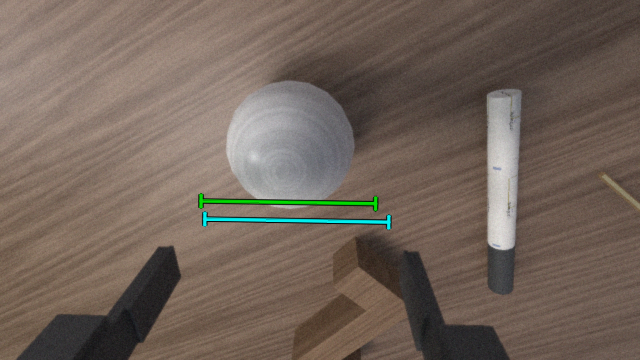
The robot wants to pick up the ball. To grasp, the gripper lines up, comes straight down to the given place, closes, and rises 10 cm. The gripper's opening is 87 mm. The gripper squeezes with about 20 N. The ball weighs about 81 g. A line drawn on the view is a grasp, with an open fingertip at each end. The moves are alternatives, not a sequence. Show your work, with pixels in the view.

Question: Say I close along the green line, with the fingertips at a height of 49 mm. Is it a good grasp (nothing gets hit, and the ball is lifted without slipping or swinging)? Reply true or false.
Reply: Open fingertips: (201, 201) and (375, 203)
Way in: clear.
The fingers overlap it by 11 mm from their tips.
They meet a corner or a slope.
That's too steep for friction to hold.
Answer: false

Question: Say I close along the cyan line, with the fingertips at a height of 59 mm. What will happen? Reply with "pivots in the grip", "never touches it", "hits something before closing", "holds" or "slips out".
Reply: Open fingertips: (204, 219) and (388, 222)
Way in: clear.
Between the pads: nothing. They close 2 mm short of it.
Answer: never touches it
